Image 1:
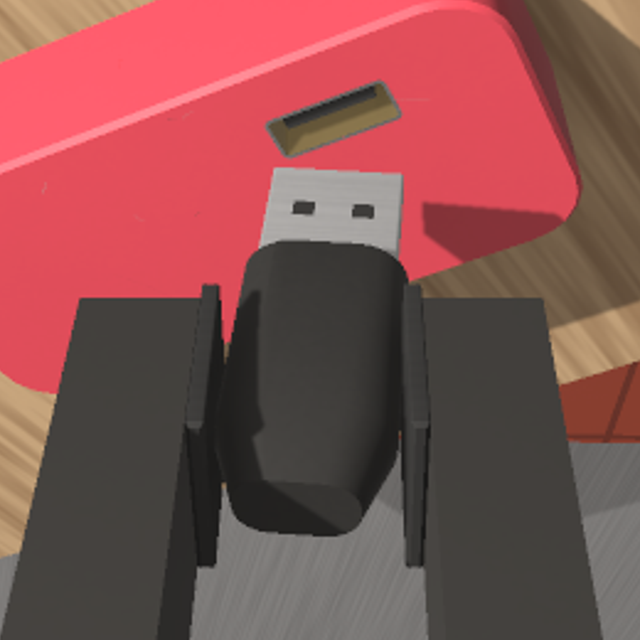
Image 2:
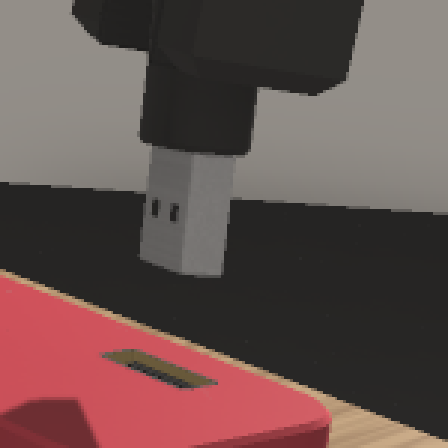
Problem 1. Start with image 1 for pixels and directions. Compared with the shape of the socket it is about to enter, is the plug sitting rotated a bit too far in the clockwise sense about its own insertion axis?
Yes

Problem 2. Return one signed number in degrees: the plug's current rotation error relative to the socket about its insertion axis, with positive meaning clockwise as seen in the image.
24

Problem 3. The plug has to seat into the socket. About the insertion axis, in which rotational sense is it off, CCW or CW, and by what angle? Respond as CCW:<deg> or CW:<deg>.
CW:24

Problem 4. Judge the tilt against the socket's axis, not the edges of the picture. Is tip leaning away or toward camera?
away

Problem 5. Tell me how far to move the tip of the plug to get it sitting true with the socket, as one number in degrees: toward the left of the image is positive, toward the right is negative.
8°

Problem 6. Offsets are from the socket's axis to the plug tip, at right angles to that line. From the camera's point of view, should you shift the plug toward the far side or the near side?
The far side

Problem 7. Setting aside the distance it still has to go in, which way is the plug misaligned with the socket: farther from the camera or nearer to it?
Nearer

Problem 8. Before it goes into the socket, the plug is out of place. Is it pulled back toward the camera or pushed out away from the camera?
Pulled back
